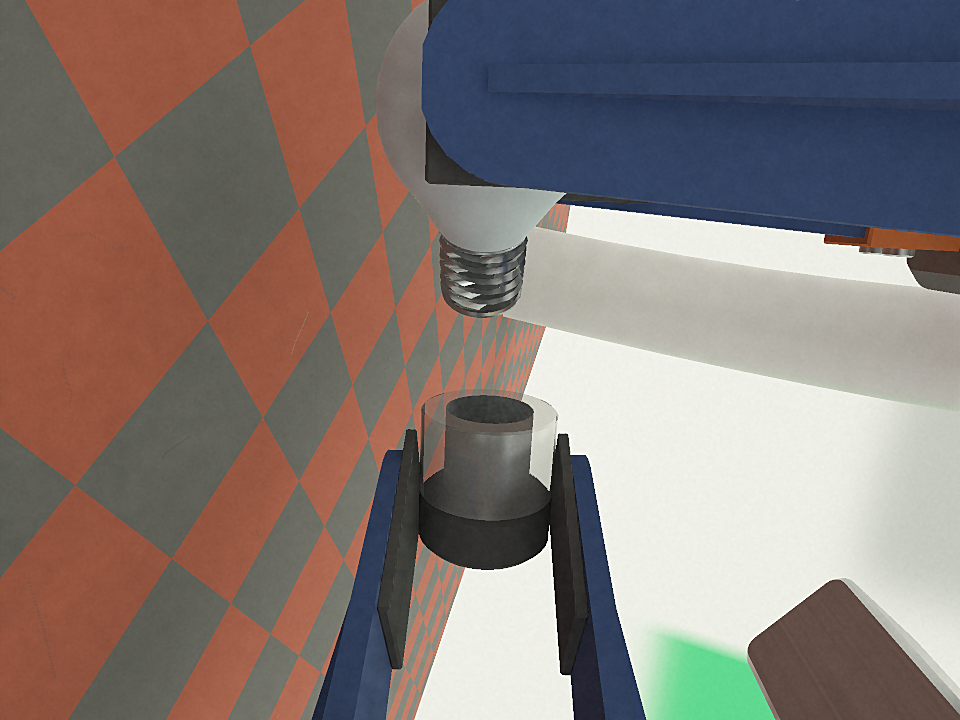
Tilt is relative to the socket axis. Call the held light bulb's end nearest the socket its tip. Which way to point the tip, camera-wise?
Toward the camera.
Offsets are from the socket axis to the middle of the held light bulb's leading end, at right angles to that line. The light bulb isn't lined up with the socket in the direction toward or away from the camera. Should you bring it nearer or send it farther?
Nearer
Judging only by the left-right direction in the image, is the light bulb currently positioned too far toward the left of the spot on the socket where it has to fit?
Yes
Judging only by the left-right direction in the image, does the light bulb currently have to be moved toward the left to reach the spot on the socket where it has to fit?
No
